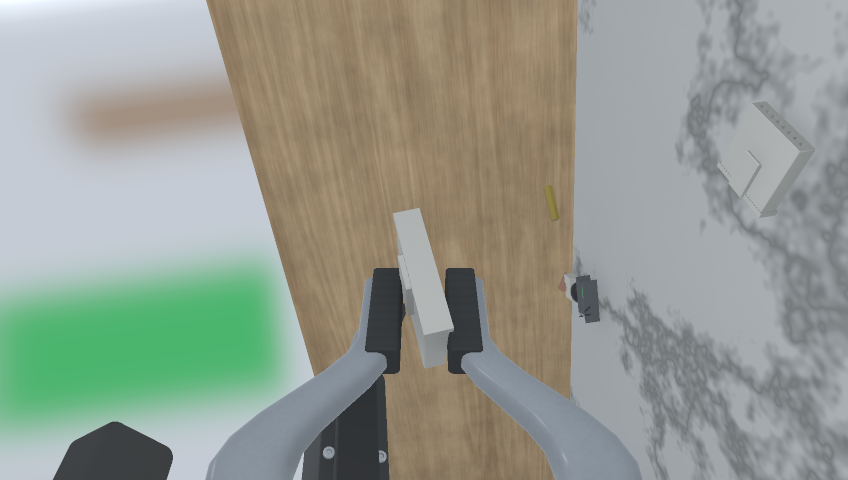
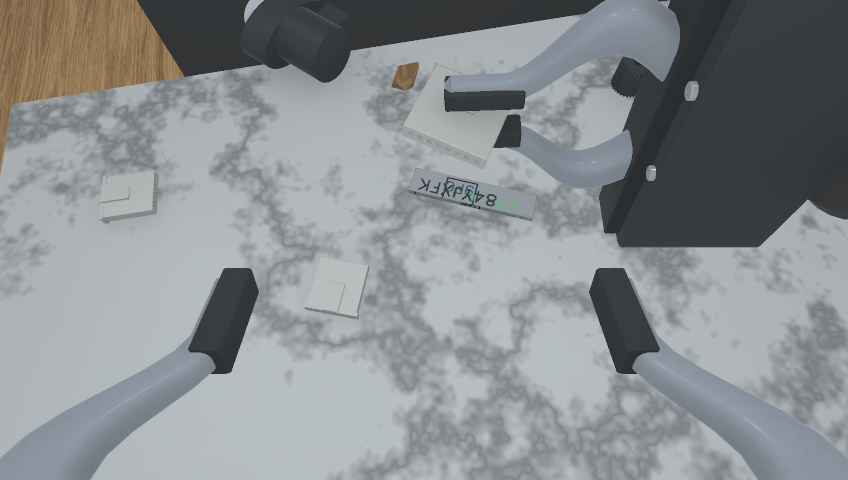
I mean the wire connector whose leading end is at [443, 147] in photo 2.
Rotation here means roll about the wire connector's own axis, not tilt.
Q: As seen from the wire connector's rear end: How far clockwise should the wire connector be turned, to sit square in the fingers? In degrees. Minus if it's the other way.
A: 14
